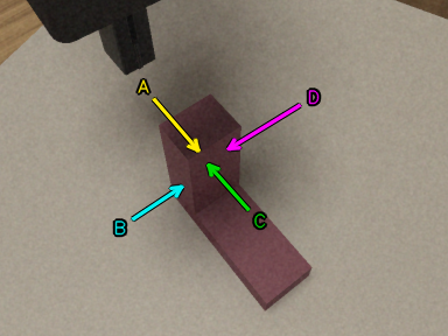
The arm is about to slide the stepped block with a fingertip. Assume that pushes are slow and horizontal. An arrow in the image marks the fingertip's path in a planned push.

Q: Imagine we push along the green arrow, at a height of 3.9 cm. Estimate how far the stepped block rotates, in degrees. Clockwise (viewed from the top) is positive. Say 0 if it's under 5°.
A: 0
